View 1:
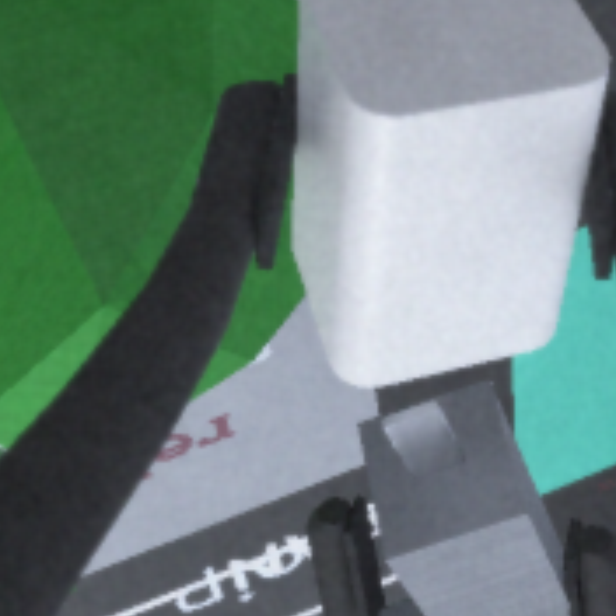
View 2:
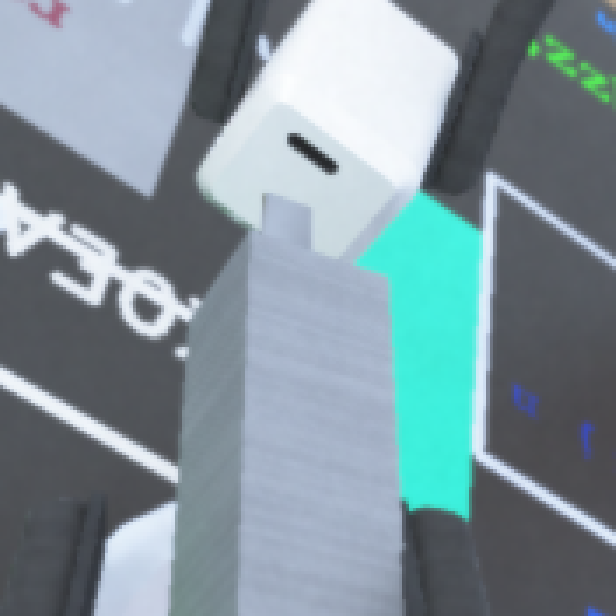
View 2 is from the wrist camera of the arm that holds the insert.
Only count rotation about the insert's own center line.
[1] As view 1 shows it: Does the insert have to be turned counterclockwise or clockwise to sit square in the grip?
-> clockwise

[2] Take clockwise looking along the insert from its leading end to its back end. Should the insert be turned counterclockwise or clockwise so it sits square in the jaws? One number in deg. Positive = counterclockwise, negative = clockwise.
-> -24

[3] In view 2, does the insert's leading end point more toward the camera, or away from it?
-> away
